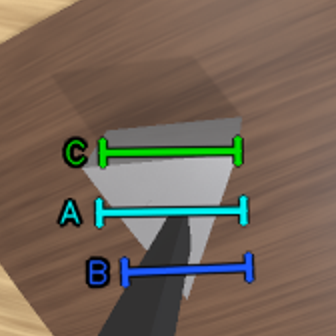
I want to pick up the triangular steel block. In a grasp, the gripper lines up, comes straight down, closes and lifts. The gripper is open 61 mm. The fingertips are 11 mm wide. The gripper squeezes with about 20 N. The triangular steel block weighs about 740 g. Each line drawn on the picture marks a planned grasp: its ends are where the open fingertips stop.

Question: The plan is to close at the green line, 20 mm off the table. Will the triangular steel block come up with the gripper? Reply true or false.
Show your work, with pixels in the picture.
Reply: Open fingertips: [102, 152] and [238, 151]
Way in: a finger hits the triangular steel block at [84, 170].
Answer: false
